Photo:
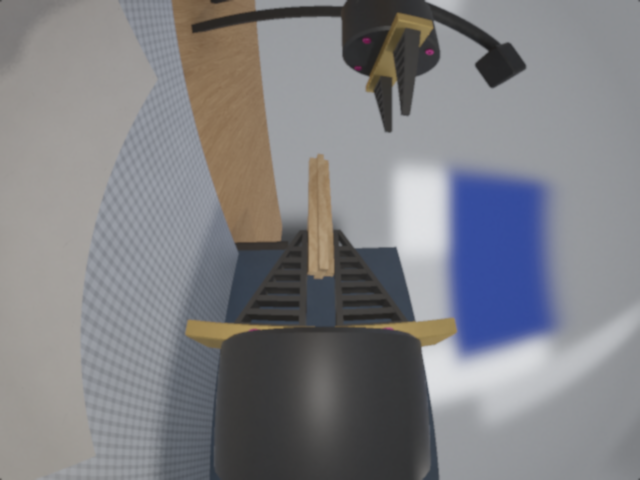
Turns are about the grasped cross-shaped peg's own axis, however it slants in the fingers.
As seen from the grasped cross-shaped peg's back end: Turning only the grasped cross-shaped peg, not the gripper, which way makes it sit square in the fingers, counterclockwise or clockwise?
counterclockwise
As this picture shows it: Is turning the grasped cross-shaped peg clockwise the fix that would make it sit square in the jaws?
no
